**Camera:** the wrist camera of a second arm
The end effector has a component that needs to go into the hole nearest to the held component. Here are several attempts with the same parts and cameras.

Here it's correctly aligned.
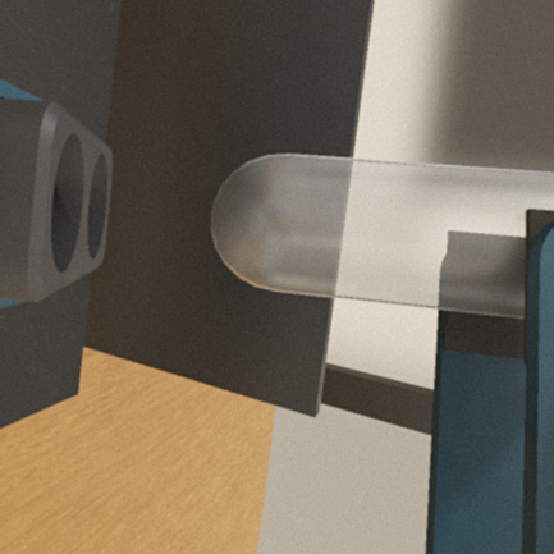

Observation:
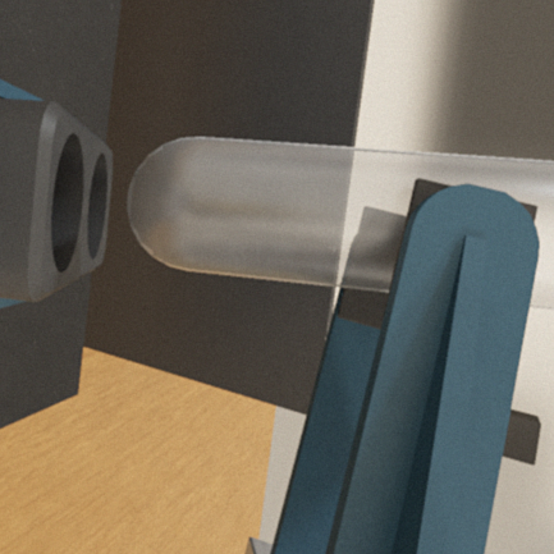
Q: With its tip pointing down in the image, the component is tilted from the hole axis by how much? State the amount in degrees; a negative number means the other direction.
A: 0

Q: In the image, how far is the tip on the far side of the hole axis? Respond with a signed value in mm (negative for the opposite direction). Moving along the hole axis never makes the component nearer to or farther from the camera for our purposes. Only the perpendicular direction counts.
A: 0

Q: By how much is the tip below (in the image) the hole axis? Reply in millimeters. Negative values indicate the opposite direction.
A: -2
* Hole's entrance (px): (69, 203)
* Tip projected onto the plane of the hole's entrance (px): (70, 193)

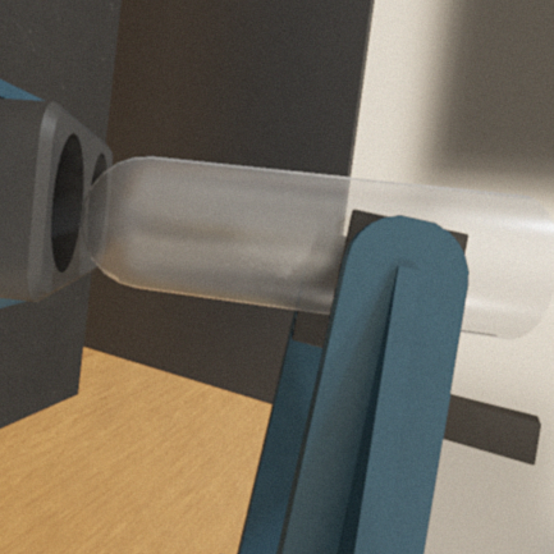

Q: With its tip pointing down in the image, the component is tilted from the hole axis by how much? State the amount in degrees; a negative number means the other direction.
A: -2

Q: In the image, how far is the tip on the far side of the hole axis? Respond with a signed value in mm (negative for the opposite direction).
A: +1

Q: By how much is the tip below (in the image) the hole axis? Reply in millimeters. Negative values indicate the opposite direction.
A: +2
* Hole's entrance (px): (69, 203)
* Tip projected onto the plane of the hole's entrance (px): (68, 213)

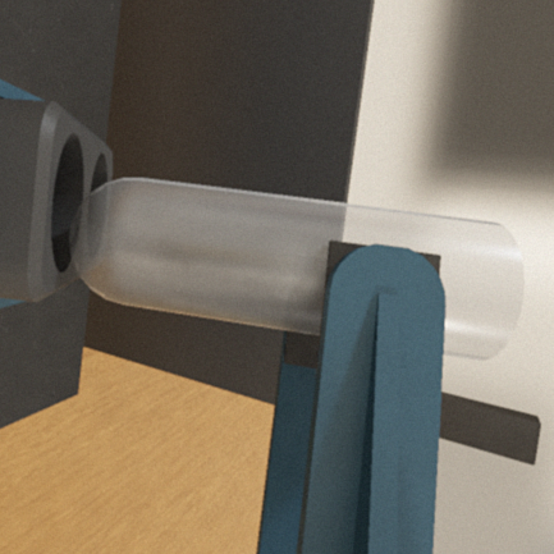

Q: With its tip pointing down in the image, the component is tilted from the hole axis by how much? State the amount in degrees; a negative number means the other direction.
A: -2

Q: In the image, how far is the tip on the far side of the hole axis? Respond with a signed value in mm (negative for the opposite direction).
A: +4

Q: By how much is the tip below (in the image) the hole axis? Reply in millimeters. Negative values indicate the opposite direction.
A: +6
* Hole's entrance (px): (69, 203)
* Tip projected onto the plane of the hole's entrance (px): (70, 232)

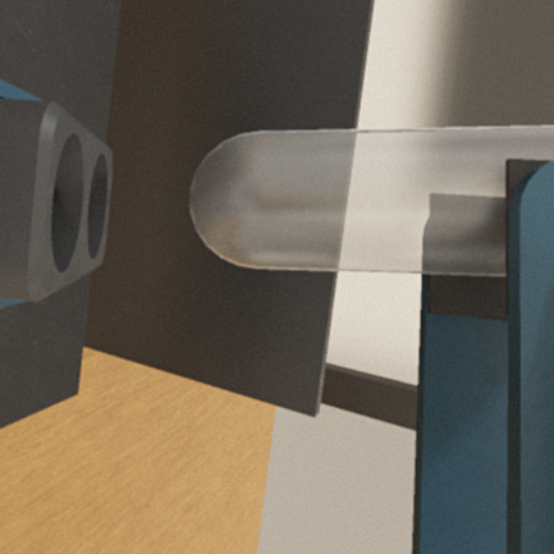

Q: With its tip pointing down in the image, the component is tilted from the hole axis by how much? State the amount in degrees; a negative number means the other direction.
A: +5

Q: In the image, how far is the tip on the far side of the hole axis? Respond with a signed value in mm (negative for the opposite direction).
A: +1

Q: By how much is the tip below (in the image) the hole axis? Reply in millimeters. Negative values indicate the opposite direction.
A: -3
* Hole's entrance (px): (69, 203)
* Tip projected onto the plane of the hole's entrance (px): (71, 189)

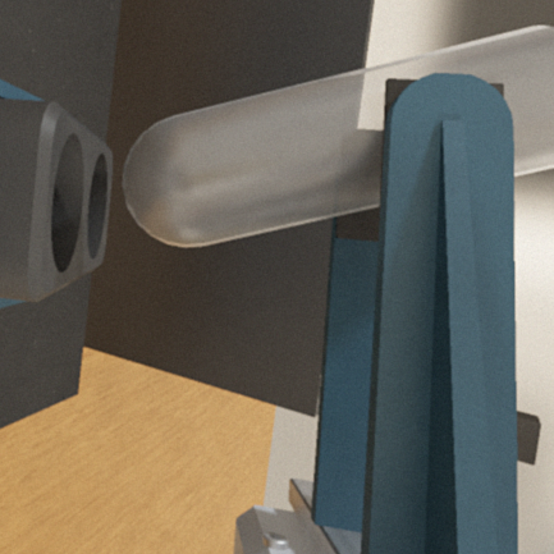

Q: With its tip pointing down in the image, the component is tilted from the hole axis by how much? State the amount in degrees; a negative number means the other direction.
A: +18

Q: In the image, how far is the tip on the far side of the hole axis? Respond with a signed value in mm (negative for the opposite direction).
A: +1

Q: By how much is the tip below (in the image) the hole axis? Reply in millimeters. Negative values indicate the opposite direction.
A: -2
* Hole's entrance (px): (69, 203)
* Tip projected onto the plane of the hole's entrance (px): (70, 191)

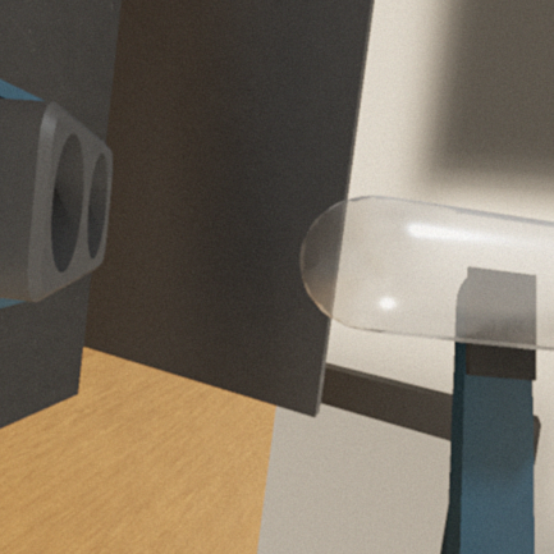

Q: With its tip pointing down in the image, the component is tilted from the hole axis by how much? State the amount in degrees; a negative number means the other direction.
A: -2

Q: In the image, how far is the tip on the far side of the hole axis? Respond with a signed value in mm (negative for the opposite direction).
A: -1

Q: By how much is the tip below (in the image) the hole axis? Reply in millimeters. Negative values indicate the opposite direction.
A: +6
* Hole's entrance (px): (69, 203)
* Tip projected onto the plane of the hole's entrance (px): (65, 231)
